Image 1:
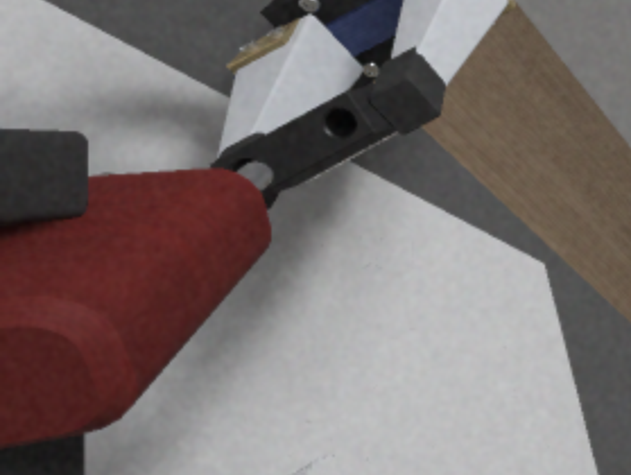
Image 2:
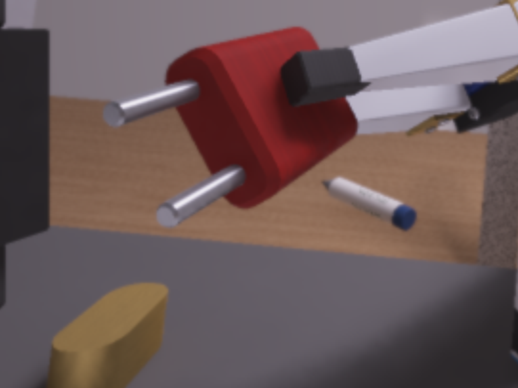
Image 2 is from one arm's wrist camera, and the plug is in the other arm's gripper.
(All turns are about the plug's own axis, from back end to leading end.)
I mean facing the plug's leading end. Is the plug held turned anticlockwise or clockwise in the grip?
clockwise
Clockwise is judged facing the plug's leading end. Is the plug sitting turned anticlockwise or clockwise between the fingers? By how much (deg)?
5 deg clockwise
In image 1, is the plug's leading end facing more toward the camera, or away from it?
away
